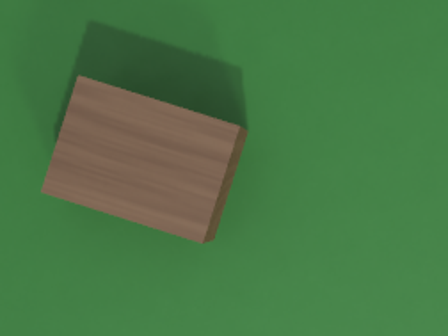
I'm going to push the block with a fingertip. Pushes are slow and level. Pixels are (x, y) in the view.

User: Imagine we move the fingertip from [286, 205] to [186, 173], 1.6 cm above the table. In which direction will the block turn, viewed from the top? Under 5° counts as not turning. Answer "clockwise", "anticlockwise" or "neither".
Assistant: neither
